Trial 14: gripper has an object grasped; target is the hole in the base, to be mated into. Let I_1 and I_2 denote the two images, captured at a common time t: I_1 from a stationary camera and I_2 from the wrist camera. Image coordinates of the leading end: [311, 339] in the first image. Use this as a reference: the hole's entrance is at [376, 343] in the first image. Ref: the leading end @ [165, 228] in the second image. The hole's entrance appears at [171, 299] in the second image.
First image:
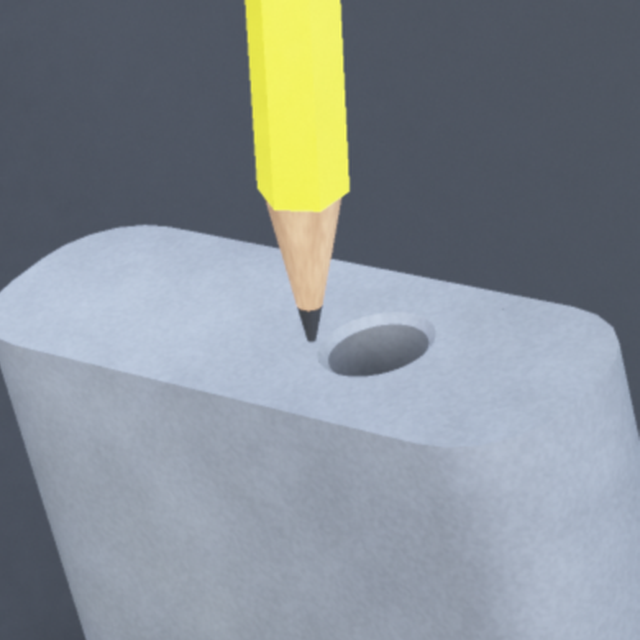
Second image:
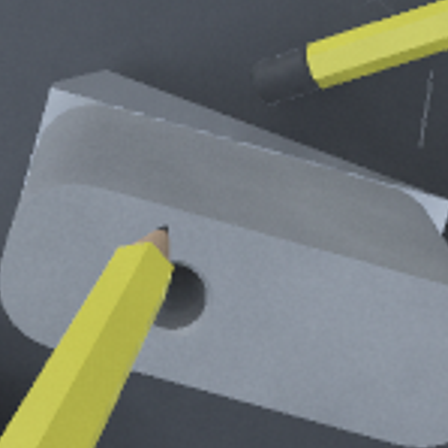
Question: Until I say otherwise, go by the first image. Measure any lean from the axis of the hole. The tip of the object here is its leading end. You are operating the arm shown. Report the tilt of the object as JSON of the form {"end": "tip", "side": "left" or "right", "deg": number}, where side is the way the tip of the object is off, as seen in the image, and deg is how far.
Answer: {"end": "tip", "side": "left", "deg": 9}
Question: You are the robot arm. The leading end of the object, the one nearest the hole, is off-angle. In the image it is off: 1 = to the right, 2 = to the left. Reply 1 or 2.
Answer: 2
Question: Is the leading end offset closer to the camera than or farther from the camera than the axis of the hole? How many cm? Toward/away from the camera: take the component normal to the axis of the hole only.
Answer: 1.51 cm closer
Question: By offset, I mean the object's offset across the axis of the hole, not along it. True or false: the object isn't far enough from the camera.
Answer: True
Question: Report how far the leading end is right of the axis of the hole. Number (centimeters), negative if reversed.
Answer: -0.71
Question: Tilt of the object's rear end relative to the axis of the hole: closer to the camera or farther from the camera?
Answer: closer
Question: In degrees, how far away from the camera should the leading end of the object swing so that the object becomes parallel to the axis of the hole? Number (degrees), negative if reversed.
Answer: -5
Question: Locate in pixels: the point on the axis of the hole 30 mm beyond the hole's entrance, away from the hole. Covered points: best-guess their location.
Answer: [320, 121]
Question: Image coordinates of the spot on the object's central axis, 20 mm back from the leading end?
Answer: [303, 188]
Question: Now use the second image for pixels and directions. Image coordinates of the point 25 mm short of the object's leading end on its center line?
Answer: [134, 285]
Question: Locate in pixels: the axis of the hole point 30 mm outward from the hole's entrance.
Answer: [174, 376]
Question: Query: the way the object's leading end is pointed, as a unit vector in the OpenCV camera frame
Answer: [0.22, -0.18, 0.96]
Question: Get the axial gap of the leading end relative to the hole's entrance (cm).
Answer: 1.12
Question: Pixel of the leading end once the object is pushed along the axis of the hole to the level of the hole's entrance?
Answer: [164, 206]
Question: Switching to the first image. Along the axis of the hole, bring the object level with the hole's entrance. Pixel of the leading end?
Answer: [333, 422]
